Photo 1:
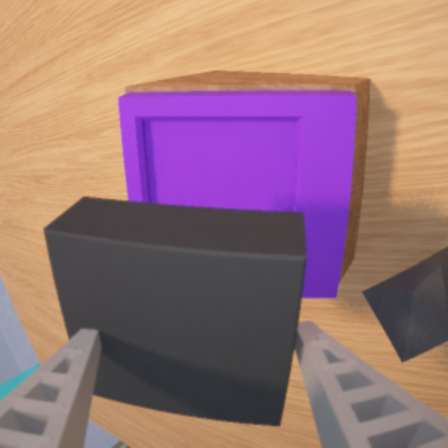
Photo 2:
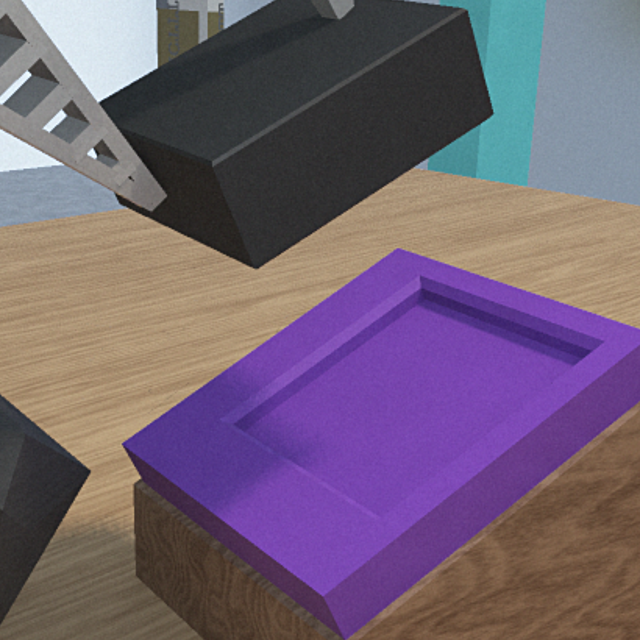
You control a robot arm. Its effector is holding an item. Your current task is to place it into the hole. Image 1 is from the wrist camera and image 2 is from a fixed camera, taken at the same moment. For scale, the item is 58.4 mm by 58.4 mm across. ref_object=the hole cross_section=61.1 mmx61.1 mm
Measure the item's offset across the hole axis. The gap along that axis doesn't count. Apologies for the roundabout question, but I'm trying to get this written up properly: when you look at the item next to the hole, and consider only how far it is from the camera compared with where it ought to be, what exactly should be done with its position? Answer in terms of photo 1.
Move it closer to the camera
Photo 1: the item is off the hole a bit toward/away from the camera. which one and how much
away, 7.2 mm
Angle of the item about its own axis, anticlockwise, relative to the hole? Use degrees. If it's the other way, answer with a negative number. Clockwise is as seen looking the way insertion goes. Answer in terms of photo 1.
-1
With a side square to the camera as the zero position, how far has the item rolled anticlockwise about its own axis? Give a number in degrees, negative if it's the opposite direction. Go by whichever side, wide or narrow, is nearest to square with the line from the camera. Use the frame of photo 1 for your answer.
18
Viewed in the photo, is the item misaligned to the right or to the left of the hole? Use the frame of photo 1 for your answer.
Right
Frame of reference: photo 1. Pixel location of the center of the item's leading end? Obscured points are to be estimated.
(190, 296)
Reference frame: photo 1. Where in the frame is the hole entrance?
(218, 196)
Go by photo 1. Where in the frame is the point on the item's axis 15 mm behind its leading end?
(177, 330)
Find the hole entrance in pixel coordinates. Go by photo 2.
(400, 383)
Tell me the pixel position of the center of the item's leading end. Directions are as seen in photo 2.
(297, 164)
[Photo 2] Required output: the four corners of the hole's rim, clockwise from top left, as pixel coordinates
(229, 418), (418, 281), (591, 344), (378, 510)
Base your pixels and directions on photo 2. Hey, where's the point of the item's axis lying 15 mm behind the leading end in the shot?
(272, 96)
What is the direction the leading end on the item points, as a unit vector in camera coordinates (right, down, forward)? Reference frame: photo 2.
[0.32, 0.73, 0.60]
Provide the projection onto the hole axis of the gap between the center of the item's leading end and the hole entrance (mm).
54.6
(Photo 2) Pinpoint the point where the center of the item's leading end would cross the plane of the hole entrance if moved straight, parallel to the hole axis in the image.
(380, 374)
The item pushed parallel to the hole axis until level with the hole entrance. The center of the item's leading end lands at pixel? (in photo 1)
(219, 213)
